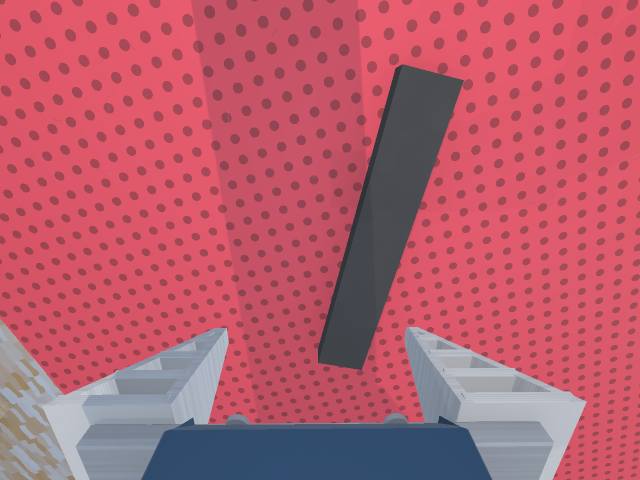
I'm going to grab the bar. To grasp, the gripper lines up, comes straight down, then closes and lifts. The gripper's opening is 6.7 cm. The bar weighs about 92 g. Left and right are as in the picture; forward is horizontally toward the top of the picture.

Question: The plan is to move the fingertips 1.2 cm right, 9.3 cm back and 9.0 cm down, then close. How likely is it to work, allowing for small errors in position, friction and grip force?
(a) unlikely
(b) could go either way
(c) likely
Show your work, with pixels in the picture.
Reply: Open fingertips: (288, 357) and (377, 356)
Their height above the table: 1.0 cm
Way in: clear.
The fingers overlap it by 0.5 cm from their tips.
Width at the pads: 3.5 cm
Once gripped, the pads press on it about 5° from head-on.
Weight: about 92 g
Center of mass: (376, 241), 9.5 cm horizontally from the middle of where it's gripped
The pads can hold that.
Answer: c
